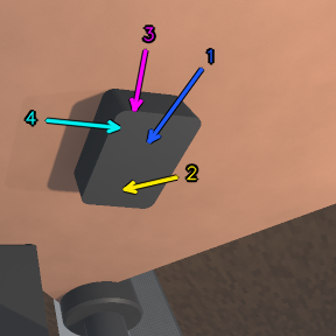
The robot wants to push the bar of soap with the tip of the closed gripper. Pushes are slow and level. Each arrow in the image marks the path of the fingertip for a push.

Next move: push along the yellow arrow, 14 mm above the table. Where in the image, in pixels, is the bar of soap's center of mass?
[129, 152]

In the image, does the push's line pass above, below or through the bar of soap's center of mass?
Below it

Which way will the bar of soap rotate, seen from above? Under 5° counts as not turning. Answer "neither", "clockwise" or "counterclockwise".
clockwise
